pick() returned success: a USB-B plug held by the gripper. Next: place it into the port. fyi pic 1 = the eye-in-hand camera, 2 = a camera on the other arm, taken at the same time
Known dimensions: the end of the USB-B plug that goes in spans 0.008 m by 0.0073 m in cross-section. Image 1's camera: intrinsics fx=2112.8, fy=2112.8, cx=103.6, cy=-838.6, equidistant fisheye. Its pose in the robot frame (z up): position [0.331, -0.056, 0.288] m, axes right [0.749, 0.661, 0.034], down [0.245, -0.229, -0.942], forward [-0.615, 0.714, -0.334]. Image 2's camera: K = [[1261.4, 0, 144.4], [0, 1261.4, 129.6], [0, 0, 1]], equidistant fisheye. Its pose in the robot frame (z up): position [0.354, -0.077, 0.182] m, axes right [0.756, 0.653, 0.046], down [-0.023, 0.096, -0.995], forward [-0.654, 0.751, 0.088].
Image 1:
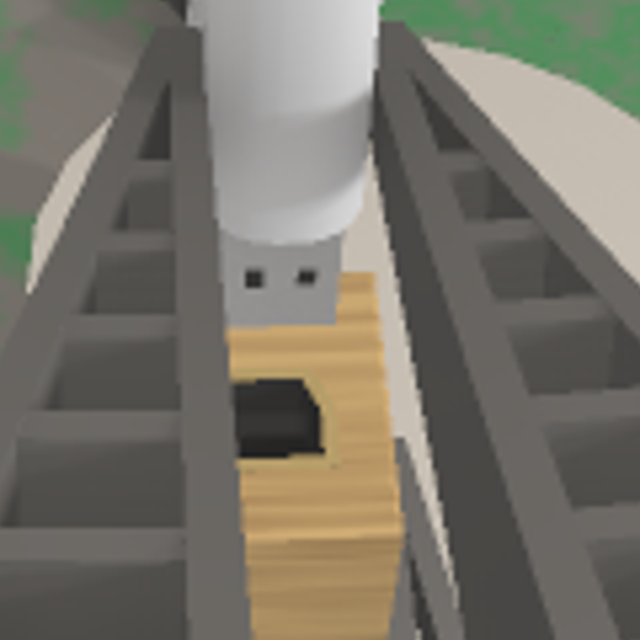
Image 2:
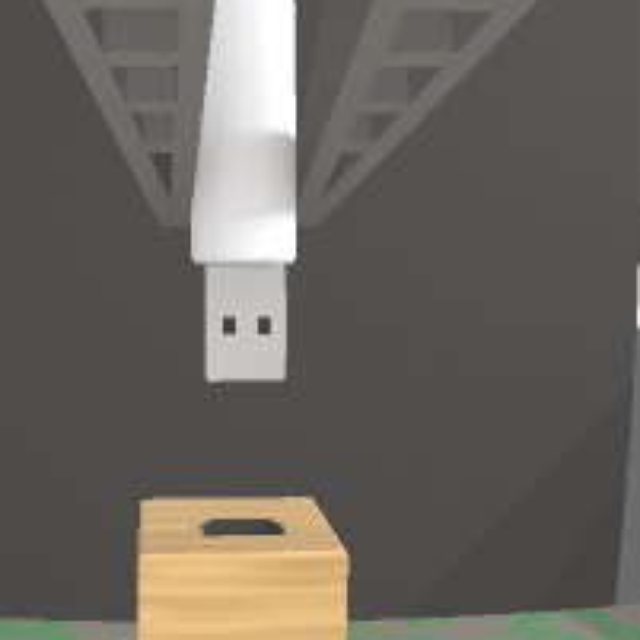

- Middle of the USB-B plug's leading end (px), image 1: (275, 290)
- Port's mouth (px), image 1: (265, 418)
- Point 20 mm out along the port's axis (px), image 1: (275, 255)
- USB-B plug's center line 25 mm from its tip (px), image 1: (288, 43)
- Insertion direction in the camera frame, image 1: [0.01, 0.94, 0.34]
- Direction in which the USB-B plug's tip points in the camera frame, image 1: [0.01, 0.94, 0.33]
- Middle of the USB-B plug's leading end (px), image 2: (243, 377)
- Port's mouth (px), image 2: (241, 527)
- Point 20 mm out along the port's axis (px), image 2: (242, 339)
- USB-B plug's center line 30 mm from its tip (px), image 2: (242, 89)
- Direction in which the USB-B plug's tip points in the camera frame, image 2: [0.00, 1.00, -0.09]
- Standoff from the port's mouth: 16.0 mm
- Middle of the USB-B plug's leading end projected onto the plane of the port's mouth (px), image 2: (242, 527)
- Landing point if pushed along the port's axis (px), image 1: (267, 418)
